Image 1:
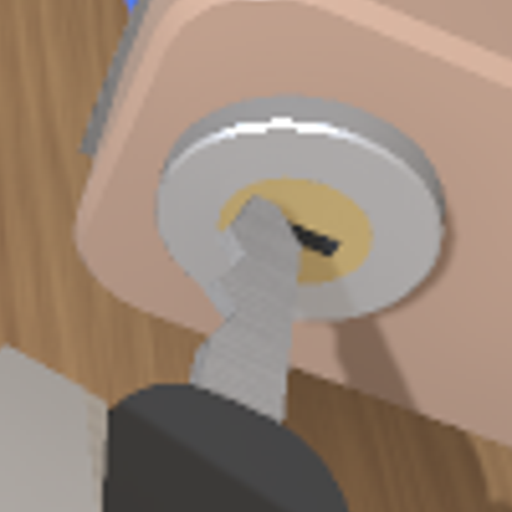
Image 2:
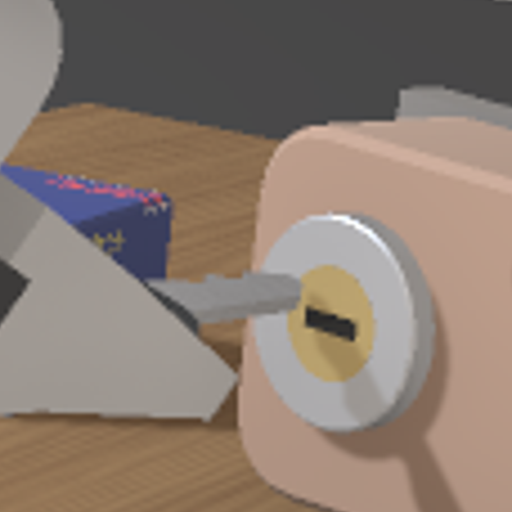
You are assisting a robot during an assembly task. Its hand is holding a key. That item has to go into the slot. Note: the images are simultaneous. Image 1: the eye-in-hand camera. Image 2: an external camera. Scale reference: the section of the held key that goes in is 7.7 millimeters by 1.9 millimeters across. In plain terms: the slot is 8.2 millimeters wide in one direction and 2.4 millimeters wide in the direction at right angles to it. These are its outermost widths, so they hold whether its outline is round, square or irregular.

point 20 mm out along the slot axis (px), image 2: (196, 340)
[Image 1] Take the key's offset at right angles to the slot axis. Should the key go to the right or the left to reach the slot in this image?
The right
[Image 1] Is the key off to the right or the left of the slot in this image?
The left
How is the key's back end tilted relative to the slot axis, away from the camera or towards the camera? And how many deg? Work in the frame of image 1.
1° away
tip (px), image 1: (260, 205)
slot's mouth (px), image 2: (330, 324)
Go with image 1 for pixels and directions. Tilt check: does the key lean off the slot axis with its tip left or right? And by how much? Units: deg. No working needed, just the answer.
3° left
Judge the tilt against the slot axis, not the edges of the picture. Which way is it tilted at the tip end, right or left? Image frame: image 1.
left
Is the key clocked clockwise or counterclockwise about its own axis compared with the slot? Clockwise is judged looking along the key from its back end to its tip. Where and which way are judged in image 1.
clockwise
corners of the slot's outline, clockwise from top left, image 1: (257, 208), (342, 242), (330, 257), (247, 225)
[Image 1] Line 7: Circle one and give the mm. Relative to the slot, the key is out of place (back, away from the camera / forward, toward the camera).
Forward, toward the camera, 4.8 mm
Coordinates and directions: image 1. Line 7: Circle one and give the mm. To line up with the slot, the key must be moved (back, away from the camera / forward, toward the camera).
Back, away from the camera, 4.8 mm
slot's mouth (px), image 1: (294, 233)
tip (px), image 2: (293, 285)
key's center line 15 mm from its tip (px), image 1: (241, 349)
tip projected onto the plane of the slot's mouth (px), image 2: (306, 284)
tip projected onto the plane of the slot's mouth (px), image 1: (264, 189)
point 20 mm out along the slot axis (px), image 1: (260, 418)
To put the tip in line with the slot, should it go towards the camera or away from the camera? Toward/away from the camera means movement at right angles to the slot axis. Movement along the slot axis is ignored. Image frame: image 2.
towards
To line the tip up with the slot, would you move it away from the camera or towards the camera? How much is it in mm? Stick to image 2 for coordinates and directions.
3.1 mm towards
